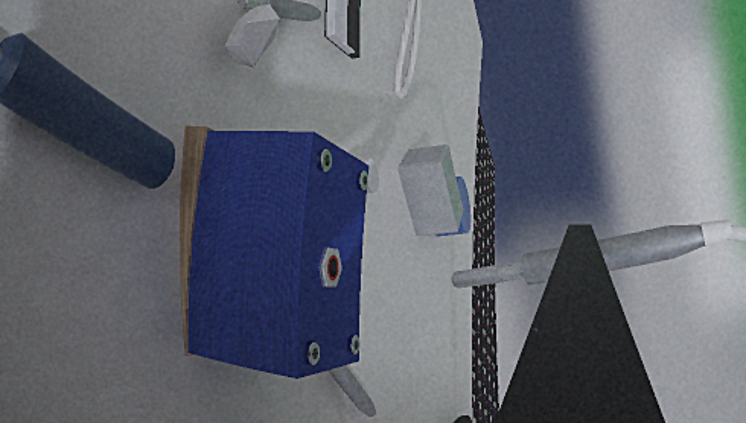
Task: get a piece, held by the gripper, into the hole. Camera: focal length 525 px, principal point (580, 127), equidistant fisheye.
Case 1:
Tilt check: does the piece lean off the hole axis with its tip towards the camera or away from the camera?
away
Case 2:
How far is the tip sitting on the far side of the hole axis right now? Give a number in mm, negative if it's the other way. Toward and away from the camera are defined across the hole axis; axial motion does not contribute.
0
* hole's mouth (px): (333, 267)
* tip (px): (454, 280)
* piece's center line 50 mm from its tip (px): (671, 241)
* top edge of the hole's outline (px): (333, 258)
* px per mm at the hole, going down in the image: 4.0
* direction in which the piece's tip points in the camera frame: [-0.96, 0.23, 0.16]
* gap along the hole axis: 31 mm
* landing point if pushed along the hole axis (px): (333, 271)
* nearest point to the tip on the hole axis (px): (454, 276)
